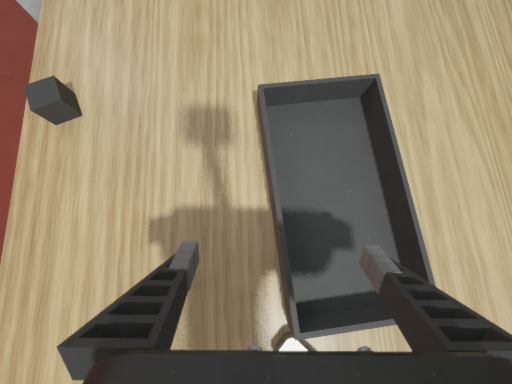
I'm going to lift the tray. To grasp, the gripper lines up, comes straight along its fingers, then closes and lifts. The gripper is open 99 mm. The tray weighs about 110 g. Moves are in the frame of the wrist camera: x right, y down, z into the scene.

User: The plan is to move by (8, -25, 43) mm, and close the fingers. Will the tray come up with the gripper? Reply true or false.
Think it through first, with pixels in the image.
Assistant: Open fingertips: (222, 205) and (346, 208)
Their height above the table: 19 mm
Way in: clear.
The fingers overlap it by 17 mm from their tips.
Width at the pads: 7 mm
Once gripped, the pads press on it head-on.
Weight: about 110 g
Center of mass: (332, 195)
The pads can hold that.
Answer: true

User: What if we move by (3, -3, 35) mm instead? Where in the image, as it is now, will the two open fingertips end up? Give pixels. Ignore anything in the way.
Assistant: (214, 235) and (343, 238)

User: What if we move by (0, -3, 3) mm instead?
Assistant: (200, 244) and (358, 247)

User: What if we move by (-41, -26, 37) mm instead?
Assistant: (158, 204) and (286, 207)

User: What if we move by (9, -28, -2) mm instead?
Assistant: (213, 205) and (377, 209)

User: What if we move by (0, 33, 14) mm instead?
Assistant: (204, 295) and (351, 297)

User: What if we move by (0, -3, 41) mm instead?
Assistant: (211, 234) and (337, 237)
